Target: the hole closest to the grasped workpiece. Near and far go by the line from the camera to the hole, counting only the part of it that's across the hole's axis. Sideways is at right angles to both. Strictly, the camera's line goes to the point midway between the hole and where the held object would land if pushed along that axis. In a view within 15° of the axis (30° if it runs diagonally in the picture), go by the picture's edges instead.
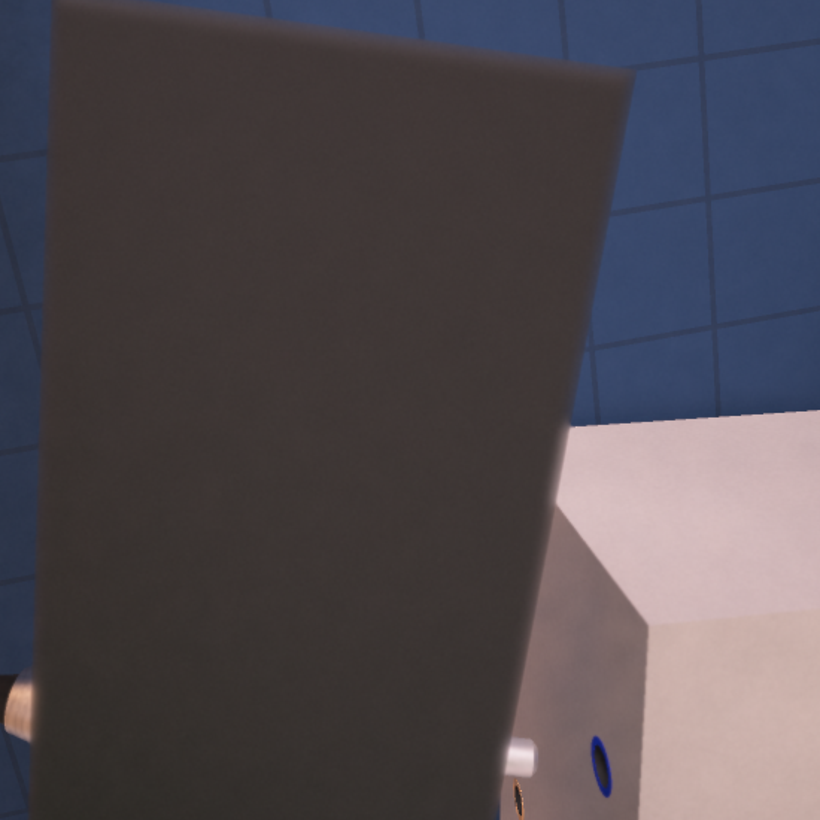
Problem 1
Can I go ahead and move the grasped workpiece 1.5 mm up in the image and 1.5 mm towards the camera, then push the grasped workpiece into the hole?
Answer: Not yet. That move goes the wrong way. Swing the grasped workpiece's back end 12 degrees down in the image, pivoting on its leading end. Shift the grasped workpiece 1.5 mm down in the image and 1.5 mm towards the camera. Then guide it straight in.
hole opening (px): (601, 766)
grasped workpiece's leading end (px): (535, 758)
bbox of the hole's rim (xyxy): [594, 744, 608, 788]
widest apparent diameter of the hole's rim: 45 px
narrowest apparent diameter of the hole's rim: 11 px
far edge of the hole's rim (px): (595, 766)
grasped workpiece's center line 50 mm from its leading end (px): (96, 708)
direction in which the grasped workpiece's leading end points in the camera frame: [0.99, 0.13, 0.03]
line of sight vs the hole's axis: 73 degrees
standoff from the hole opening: 7.0 mm
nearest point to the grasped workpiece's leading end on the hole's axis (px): (540, 773)
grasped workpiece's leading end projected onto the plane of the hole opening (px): (594, 751)
